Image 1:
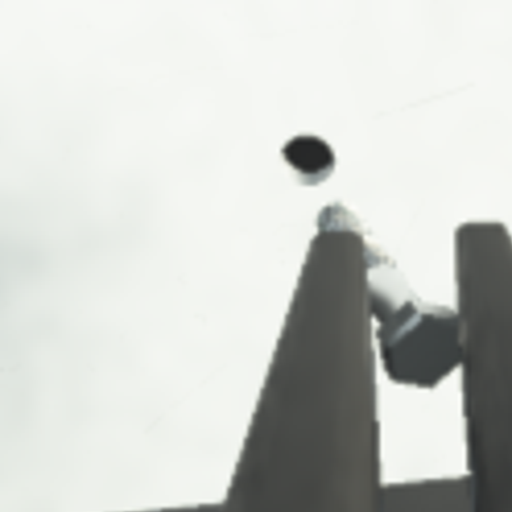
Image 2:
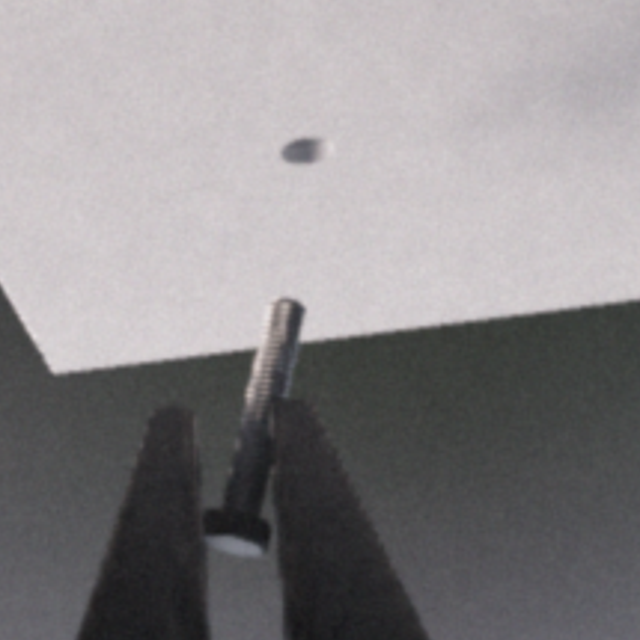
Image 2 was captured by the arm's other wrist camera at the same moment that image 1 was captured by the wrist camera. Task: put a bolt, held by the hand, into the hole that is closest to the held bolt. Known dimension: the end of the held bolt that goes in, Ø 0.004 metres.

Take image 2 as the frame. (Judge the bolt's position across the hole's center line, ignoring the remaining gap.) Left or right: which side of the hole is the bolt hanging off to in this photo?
left
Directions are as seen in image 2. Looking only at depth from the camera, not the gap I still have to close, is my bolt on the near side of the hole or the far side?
It's on the far side.
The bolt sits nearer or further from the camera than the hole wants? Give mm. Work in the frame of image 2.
Further, 1.1 mm.
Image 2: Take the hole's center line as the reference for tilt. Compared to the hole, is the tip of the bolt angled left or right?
Right.
